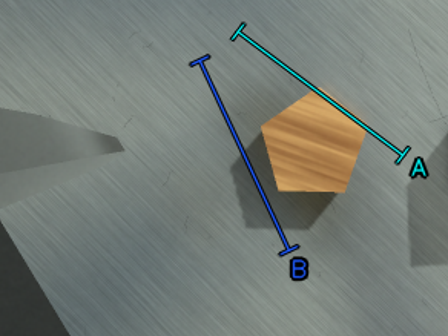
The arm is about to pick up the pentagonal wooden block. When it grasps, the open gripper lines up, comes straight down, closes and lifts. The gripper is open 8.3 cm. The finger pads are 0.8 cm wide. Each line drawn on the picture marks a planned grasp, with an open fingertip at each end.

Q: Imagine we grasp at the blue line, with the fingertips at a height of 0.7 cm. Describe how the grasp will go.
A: The fingers miss it, and close on air.
